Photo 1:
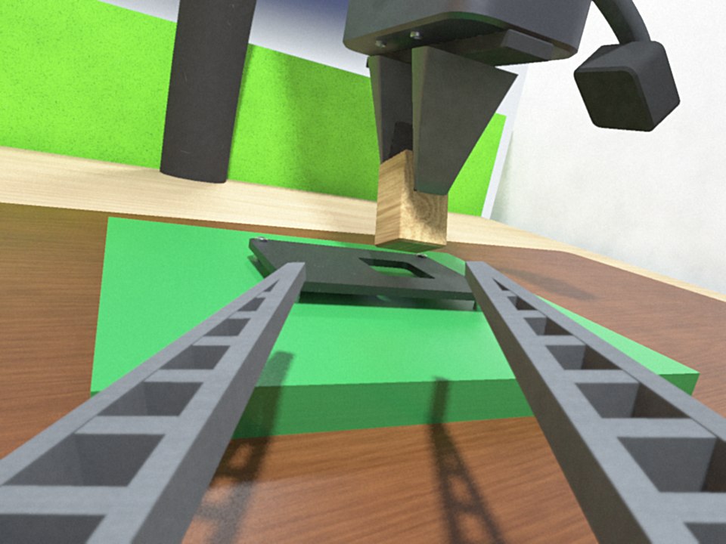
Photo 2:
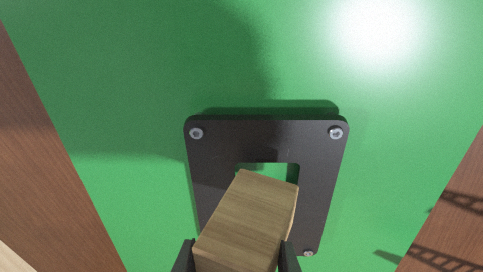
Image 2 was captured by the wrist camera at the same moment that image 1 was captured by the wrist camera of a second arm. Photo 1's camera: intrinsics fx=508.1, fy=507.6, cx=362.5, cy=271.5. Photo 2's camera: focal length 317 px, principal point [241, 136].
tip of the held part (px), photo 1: [409, 247]
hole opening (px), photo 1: [396, 267]
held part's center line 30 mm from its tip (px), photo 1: [412, 185]
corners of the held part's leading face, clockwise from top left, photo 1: [376, 247], [400, 241], [443, 247], [416, 253]
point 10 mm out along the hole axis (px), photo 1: [400, 247]
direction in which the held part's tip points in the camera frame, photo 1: [-0.06, 0.99, -0.12]
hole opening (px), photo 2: [266, 184]
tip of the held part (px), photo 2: [267, 195]
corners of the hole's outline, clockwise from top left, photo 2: [234, 162], [300, 162], [294, 204], [236, 204]
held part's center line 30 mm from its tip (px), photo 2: [240, 254]
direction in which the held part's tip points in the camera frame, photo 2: [0.39, -0.56, 0.73]
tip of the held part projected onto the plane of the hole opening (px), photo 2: [266, 177]
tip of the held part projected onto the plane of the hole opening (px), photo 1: [404, 268]
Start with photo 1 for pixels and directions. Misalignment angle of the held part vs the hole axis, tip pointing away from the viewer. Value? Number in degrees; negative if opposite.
-20
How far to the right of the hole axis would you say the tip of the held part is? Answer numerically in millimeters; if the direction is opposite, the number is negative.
4.1
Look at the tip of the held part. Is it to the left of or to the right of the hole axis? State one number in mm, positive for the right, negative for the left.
4.1
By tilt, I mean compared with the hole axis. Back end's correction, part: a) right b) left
a
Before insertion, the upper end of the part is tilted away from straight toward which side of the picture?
Left
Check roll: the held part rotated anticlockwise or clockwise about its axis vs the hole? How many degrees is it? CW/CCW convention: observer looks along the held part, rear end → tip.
clockwise, 1 degree
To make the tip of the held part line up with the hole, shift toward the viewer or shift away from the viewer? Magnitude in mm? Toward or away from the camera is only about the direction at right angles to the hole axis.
toward, 2.6 mm
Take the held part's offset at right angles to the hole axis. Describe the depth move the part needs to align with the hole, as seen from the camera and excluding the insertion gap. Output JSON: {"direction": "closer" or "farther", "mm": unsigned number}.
{"direction": "closer", "mm": 2.6}
